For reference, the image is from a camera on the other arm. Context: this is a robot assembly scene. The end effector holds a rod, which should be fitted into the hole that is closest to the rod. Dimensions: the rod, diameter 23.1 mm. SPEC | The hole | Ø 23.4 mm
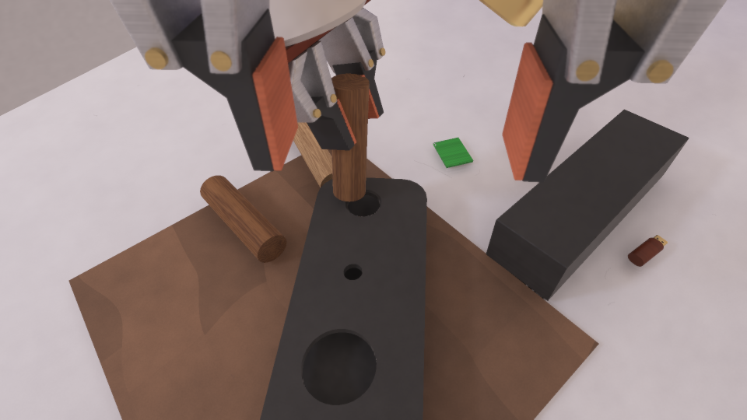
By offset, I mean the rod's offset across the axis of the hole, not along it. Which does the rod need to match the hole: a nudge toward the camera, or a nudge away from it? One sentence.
It needs a nudge toward the camera.
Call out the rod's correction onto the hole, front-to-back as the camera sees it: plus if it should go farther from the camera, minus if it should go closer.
-8.6 mm
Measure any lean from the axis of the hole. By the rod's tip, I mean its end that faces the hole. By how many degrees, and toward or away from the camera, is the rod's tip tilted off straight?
7 degrees, toward the camera.
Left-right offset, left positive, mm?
9.1 mm
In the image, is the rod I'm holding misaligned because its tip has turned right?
No
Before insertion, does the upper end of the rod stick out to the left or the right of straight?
right
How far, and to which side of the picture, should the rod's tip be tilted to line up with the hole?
5° to the right
